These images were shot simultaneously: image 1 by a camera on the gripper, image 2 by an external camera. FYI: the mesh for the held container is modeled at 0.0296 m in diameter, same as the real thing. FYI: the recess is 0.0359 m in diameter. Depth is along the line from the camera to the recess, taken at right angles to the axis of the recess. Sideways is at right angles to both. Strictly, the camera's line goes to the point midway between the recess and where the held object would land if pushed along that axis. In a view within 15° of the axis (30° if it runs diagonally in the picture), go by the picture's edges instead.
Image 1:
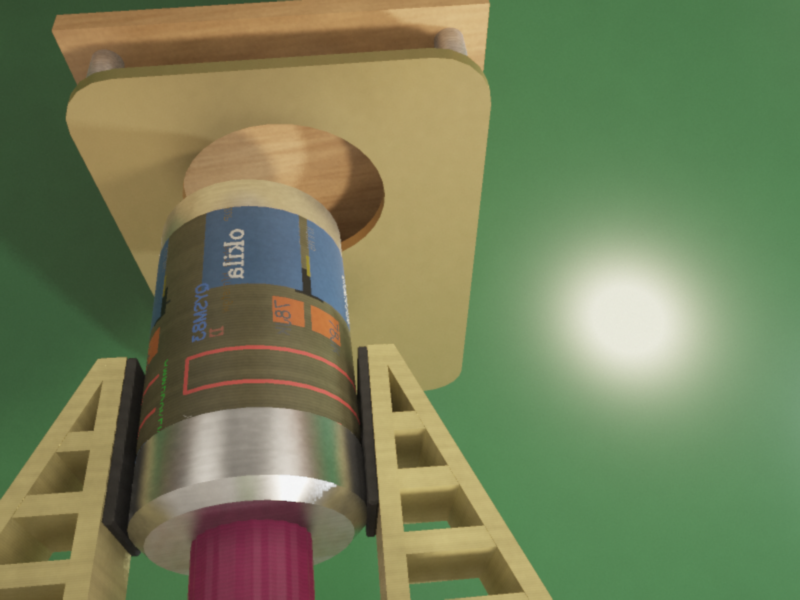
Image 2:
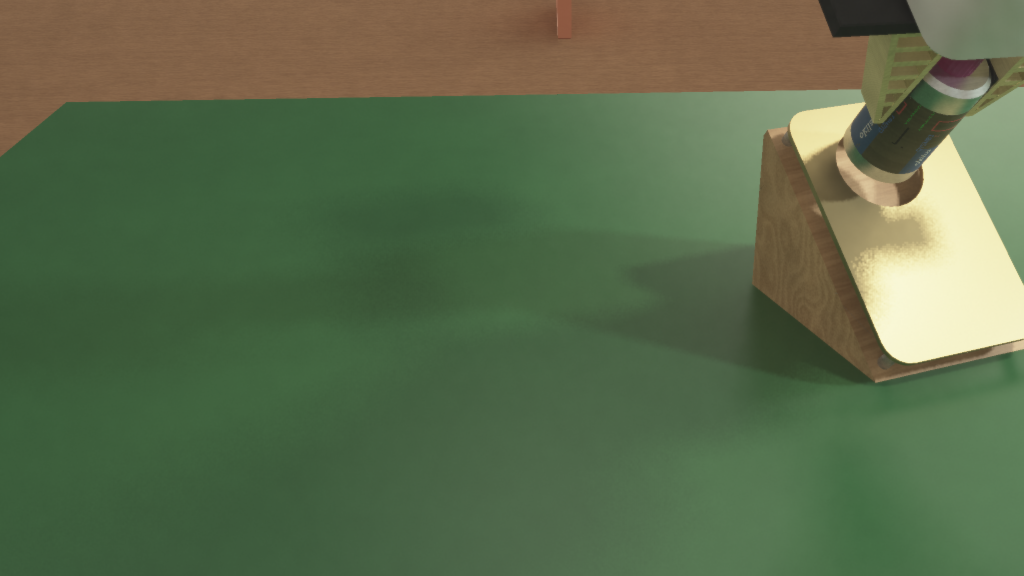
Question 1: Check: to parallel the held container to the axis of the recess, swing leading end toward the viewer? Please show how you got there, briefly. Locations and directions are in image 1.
If it were straight, the held container would be seen about 50° from end-on
It's seen about 46° from end-on
Its back end leans 50 - 46 = 4° toward the viewer, so its leading end points away from the viewer
Final answer: yes

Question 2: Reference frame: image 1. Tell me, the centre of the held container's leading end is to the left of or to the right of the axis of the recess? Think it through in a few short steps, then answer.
Leading end at (253, 236), recess at (286, 201)
Gap along the axis ≈ 8.7 mm
Pushed straight in, it lands at (254, 200)
Its miss has a component of 31.3 px to the left
Scale that way ≈ 5.66 px/mm
Offset = 31.3 / 5.66 = 5.5 mm
Final answer: left

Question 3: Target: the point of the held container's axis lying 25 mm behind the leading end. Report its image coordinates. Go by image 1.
(253, 356)

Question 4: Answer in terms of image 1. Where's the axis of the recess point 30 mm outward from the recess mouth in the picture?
(285, 342)

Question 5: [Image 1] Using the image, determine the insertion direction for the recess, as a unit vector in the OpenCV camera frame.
[-0.10, -0.81, 0.58]

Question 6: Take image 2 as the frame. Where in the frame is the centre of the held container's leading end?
(877, 153)

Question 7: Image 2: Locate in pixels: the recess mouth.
(880, 165)

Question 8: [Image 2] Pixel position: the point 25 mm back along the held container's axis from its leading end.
(911, 112)

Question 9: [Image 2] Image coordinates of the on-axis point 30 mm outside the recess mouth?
(919, 122)

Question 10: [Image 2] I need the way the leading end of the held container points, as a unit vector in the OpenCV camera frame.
[-0.21, 0.49, 0.85]

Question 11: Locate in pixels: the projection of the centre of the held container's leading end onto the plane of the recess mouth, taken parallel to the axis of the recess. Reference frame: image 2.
(867, 165)
